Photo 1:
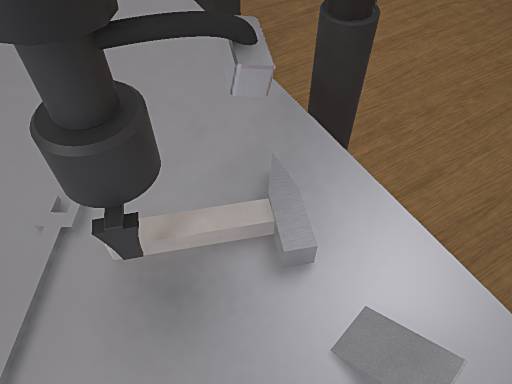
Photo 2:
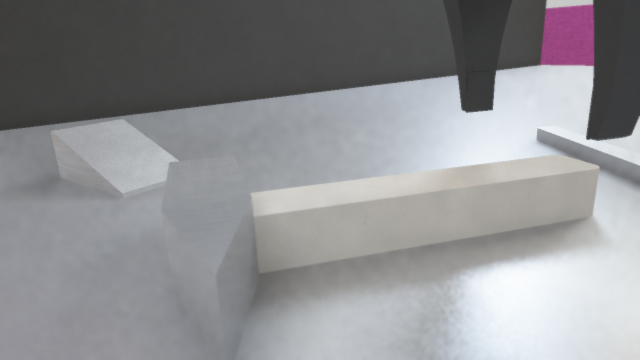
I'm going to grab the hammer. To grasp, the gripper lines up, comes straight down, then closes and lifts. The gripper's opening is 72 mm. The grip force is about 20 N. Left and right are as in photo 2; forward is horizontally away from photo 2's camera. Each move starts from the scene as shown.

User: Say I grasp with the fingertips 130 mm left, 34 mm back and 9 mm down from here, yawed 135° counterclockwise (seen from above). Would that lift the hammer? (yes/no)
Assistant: no

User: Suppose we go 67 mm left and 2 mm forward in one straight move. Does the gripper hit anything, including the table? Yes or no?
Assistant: No
